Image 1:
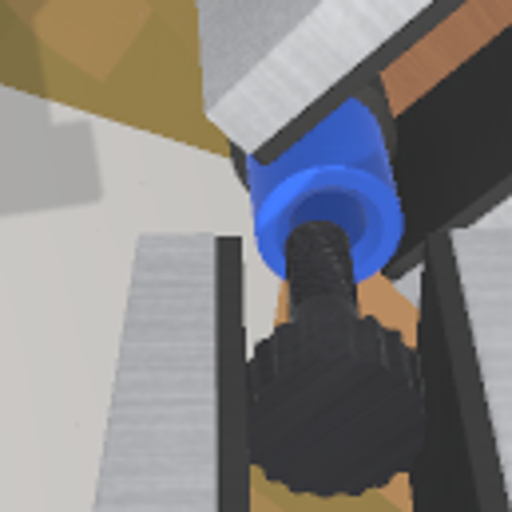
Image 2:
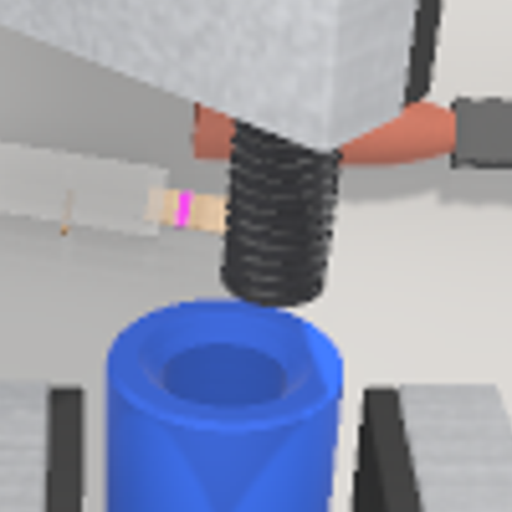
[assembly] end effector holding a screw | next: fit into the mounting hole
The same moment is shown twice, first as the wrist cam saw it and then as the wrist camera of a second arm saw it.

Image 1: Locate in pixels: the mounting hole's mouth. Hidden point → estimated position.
[329, 232]
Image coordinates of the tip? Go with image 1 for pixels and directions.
[317, 246]
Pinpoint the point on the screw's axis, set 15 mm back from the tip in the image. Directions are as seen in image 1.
[327, 348]
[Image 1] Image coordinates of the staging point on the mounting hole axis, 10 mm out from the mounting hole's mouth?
[341, 295]
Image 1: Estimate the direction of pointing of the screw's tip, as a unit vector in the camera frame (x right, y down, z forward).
[-0.02, -0.65, 0.76]
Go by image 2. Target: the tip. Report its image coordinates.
[272, 283]
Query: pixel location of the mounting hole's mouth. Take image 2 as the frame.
[225, 357]
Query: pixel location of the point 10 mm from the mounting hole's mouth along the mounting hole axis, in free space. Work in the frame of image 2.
[234, 200]
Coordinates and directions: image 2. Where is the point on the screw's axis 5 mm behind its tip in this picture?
[281, 201]
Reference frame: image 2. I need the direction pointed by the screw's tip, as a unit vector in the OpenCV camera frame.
[-0.03, 0.78, 0.62]
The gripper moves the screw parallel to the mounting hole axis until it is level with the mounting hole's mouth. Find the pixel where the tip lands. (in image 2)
[267, 358]
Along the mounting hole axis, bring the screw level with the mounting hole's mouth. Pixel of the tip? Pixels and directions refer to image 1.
[312, 216]
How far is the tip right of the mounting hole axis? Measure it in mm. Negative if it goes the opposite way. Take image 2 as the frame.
+2.4
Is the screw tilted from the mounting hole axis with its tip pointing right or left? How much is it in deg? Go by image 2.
1° left
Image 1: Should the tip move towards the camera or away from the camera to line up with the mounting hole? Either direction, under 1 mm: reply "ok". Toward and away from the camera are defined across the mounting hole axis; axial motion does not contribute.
away
